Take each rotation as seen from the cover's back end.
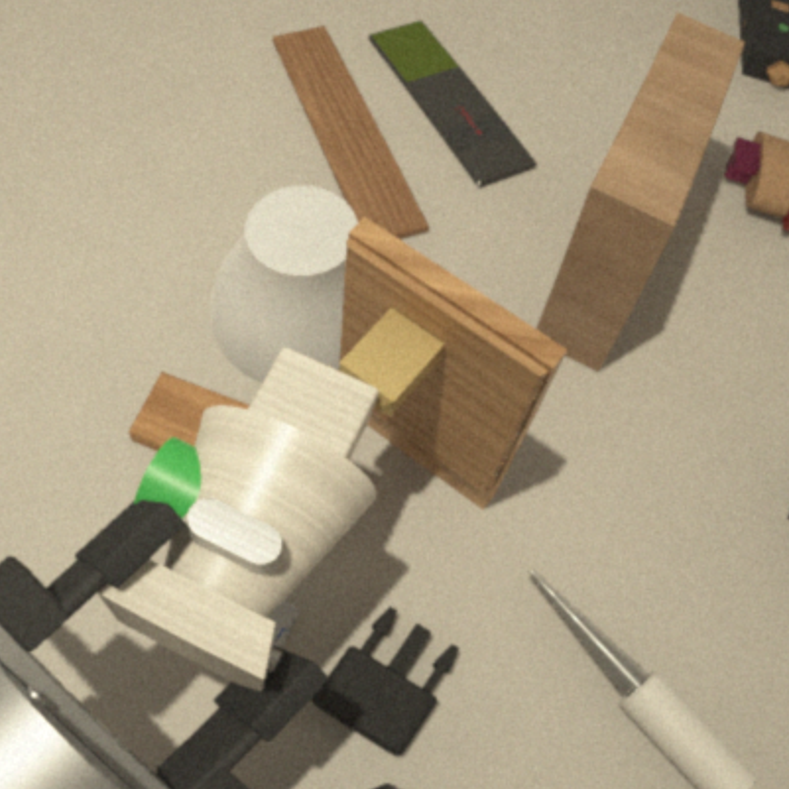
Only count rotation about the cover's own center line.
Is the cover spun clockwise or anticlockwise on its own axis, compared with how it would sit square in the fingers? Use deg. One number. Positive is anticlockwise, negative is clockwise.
+30
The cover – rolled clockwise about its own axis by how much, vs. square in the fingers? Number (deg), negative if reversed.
-30
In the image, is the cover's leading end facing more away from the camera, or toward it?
Away
